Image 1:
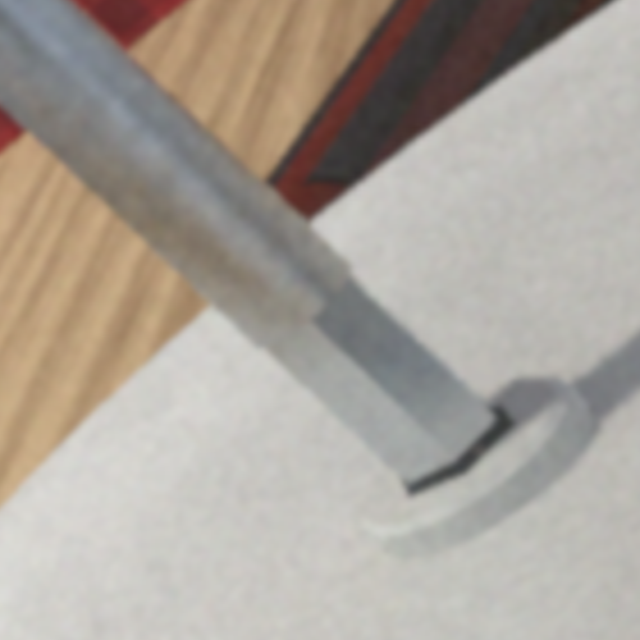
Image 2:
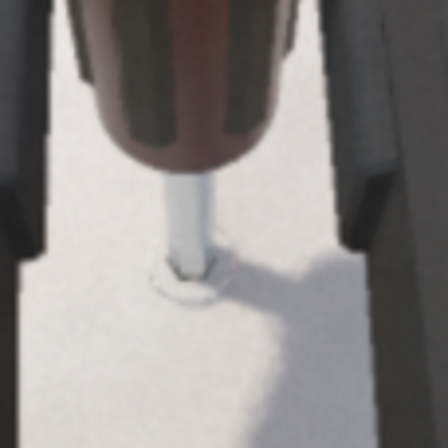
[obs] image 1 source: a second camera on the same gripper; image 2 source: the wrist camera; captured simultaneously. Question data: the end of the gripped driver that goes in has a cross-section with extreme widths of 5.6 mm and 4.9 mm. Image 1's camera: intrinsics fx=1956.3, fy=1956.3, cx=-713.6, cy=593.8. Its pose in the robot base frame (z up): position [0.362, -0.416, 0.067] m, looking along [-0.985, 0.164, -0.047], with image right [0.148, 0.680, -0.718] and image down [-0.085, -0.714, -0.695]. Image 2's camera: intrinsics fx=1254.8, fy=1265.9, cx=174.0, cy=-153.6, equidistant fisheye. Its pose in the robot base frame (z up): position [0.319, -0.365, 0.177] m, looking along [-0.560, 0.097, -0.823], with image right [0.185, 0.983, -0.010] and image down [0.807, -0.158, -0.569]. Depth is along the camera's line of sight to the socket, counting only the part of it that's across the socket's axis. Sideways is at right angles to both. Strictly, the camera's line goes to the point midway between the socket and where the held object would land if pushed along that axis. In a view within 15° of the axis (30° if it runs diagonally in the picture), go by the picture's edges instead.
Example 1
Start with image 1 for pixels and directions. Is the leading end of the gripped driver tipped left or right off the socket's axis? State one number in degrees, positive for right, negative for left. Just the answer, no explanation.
2

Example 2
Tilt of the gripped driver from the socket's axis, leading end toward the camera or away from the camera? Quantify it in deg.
2 deg toward

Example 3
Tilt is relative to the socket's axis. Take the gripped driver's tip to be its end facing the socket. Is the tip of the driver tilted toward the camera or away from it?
toward
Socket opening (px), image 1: [455, 450]
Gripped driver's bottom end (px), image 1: [451, 447]
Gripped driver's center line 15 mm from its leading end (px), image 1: [229, 236]
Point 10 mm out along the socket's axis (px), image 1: [313, 307]
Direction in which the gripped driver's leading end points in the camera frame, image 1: [0.73, 0.69, 0.00]
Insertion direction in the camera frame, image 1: [0.72, 0.69, 0.05]
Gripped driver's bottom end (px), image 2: [191, 258]
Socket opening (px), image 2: [191, 258]
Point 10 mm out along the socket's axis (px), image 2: [191, 235]
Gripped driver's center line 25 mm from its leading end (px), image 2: [189, 181]
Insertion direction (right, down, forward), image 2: [0.01, 0.57, 0.82]
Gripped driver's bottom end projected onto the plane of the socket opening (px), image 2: [191, 258]
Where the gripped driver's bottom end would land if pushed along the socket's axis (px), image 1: [455, 450]

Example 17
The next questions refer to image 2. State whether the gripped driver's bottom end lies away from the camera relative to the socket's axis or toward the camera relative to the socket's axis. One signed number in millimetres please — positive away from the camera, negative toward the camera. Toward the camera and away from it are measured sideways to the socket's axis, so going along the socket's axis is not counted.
0.0

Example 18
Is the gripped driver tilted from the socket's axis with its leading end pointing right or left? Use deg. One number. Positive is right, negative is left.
1

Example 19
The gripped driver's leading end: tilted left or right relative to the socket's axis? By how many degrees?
1 deg right
